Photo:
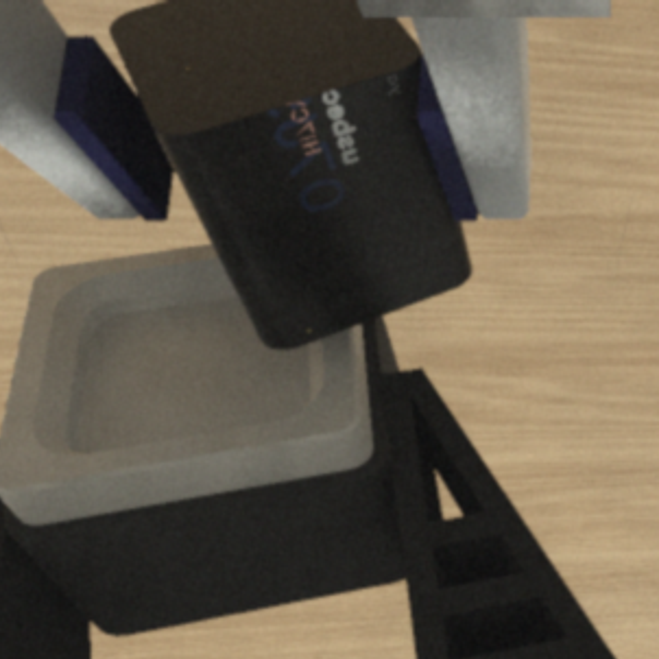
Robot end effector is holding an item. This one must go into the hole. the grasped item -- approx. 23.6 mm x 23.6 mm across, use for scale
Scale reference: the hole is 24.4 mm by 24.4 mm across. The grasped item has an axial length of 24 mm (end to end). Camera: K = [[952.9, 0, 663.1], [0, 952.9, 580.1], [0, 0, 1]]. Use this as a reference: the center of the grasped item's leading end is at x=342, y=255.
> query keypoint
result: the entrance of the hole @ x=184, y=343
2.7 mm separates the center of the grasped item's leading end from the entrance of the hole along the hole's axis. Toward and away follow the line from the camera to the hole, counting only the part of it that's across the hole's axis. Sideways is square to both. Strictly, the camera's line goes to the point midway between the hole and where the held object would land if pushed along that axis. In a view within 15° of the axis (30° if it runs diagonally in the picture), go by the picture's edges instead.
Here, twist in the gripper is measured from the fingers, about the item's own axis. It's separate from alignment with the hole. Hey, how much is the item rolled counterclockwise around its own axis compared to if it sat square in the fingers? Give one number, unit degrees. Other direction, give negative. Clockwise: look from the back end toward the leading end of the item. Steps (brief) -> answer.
Across its leading end, its midline runs from x=237, y=292 to x=441, y=220
Square in the fingers, that would run from x=236, y=258 to x=448, y=253
So it's rolled about 29° counterclockwise
Answer: 29
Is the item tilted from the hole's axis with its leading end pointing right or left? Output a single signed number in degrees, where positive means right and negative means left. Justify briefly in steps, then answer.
Leading end at x=342, y=255
20 mm back along its center line: x=275, y=76
If it were straight, that would be at x=282, y=73
The difference has a component of 7.6 px left
At about 10.95 px/mm, that's 7.6 / 10.95 = 0.7 mm
Its back end leans asin(0.7 / 20) = 2° that way, so its leading end points right
Answer: 2
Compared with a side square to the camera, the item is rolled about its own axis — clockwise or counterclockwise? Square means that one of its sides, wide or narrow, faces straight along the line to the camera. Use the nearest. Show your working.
Across its leading end, its midline runs from x=237, y=292 to x=441, y=220
Square to the camera, that would run from x=235, y=285 to x=444, y=226
So it's rolled about 6° counterclockwise
Answer: counterclockwise
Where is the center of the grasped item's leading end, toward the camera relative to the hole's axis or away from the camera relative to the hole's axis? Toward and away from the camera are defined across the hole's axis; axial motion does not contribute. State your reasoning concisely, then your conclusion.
Leading end at x=342, y=255, hole at x=184, y=343
Gap along the axis ≈ 2.7 mm
Pushed straight in, it lands at x=348, y=275
Its miss has a component of 16.2 px away from the camera
Scale that way ≈ 5.75 px/mm
Offset = 16.2 / 5.75 = 2.8 mm
Answer: away
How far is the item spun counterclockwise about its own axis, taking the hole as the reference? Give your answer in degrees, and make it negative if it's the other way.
15
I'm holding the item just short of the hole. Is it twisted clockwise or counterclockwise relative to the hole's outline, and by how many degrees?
Counterclockwise, 15 degrees.
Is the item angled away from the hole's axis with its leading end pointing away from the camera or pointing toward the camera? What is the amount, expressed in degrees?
away, 1°
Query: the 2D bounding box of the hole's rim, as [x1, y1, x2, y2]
[49, 256, 305, 445]
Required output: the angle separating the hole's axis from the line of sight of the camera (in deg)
54°
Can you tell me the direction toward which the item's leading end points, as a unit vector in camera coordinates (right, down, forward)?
[0.03, 0.55, 0.84]
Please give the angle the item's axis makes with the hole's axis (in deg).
2°
